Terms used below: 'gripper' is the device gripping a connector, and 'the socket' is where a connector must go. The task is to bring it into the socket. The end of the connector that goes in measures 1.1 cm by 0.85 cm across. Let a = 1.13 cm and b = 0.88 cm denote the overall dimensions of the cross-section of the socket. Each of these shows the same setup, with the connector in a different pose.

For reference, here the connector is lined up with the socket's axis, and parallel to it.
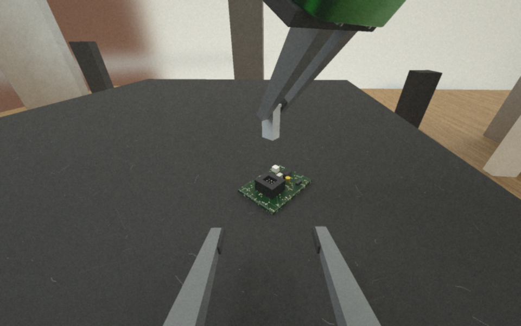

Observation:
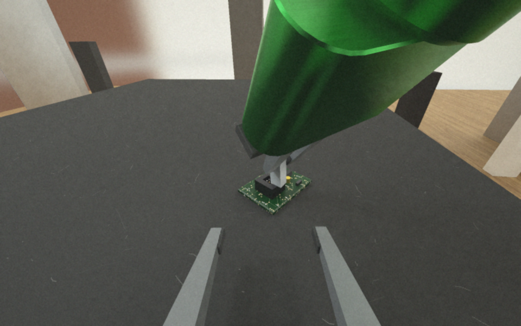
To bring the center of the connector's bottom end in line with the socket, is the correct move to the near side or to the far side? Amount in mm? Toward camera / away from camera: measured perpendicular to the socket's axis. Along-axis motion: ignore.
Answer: far side, 5.0 mm
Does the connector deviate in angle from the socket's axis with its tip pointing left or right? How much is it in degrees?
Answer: right, 3.7 deg
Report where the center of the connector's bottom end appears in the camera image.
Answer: (278, 182)
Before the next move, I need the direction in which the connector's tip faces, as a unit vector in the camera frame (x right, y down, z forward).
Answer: [0.09, 0.81, 0.59]

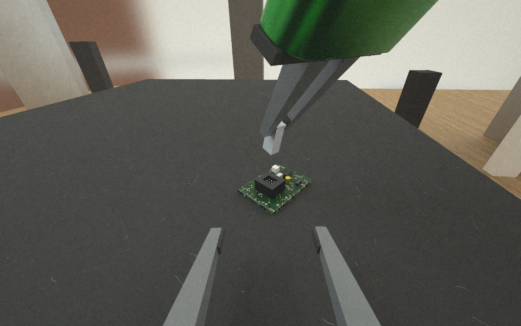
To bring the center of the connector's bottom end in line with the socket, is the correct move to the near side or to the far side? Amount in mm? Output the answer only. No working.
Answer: near side, 0.1 mm
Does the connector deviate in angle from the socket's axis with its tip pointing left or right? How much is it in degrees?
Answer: left, 8.6 deg
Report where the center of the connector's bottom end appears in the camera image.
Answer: (270, 150)
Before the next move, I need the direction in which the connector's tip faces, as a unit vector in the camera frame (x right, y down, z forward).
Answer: [-0.13, 0.73, 0.67]

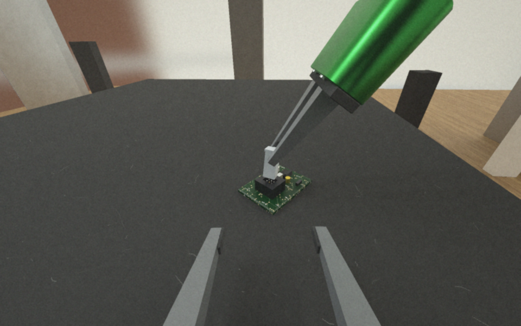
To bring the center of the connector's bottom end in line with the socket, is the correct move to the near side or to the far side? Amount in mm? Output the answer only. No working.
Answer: near side, 0.1 mm
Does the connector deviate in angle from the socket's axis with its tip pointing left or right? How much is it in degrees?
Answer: left, 5.2 deg
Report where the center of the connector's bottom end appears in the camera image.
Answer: (270, 176)
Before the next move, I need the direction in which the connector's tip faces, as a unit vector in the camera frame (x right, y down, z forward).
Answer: [-0.08, 0.90, 0.42]

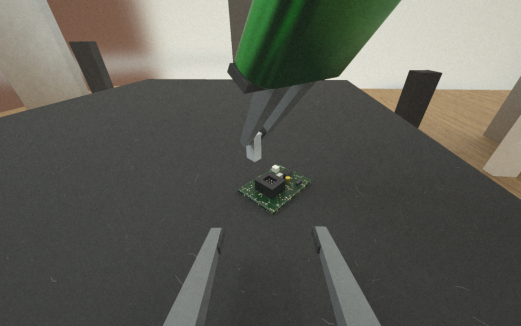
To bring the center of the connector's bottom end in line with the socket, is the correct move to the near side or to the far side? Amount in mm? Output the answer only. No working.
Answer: near side, 13.9 mm
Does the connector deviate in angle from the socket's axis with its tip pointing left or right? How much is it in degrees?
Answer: 0.0 deg
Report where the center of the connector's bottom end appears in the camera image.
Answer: (254, 158)
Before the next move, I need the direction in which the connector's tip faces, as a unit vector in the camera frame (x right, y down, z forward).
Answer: [0.02, 0.81, 0.58]

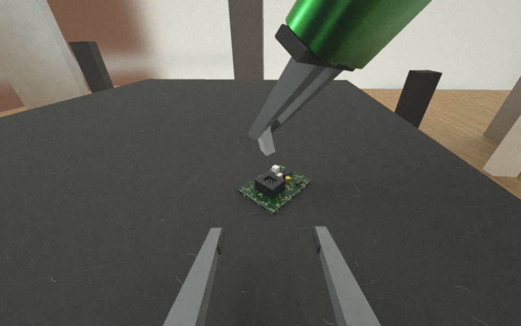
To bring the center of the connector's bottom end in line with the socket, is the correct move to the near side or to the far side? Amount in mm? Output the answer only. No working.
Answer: near side, 5.5 mm
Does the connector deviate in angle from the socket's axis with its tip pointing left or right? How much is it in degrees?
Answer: right, 10.8 deg
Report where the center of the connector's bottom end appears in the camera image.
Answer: (267, 151)
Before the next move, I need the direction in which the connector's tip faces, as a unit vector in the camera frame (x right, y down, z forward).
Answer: [0.21, 0.72, 0.66]

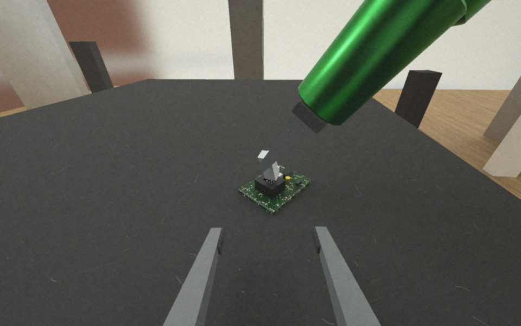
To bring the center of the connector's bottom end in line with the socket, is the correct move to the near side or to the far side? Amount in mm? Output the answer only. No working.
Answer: far side, 0.6 mm
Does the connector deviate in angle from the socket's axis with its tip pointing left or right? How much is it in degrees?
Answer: right, 10.6 deg
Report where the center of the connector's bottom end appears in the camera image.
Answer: (272, 176)
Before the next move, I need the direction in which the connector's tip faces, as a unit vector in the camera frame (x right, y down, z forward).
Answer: [0.21, 0.70, 0.68]

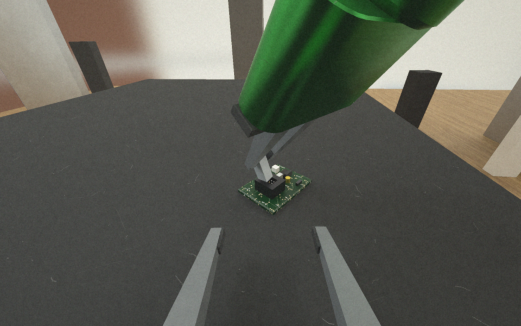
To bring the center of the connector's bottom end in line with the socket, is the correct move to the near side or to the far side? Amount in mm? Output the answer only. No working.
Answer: far side, 0.5 mm
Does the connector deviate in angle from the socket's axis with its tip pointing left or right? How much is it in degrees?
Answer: right, 15.6 deg
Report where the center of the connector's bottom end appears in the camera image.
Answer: (265, 177)
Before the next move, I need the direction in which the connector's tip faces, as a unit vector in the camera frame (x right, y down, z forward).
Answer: [0.29, 0.78, 0.56]
